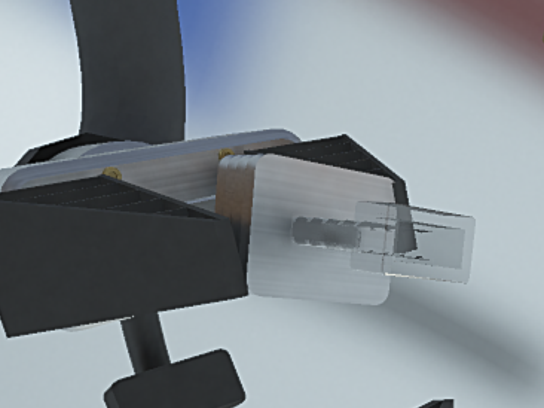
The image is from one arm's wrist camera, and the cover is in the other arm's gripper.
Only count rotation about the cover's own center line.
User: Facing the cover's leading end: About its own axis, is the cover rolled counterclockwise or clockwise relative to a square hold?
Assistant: clockwise
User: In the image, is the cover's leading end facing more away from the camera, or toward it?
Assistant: toward
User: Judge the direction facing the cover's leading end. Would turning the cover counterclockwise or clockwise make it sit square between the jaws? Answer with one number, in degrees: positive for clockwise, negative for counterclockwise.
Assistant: -19
